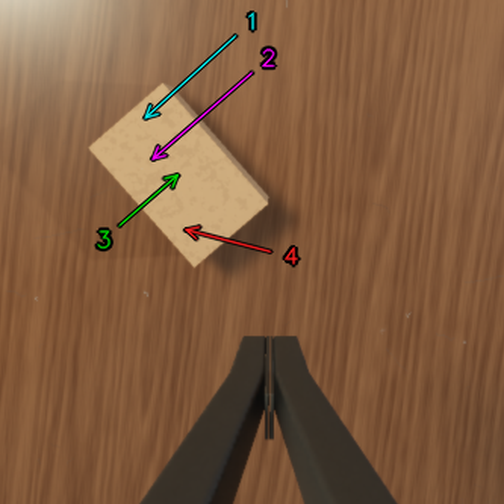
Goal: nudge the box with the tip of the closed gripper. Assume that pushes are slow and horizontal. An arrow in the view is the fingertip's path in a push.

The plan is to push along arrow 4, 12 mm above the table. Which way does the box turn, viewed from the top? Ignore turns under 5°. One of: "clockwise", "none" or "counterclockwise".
clockwise
